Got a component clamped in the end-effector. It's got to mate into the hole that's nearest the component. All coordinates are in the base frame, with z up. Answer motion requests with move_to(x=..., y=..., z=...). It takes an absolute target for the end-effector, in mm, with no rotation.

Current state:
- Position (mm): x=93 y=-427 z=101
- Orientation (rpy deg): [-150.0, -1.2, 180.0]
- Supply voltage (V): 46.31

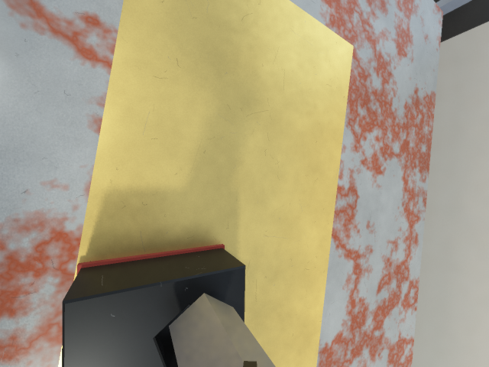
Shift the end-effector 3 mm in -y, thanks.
move_to(x=93, y=-430, z=101)
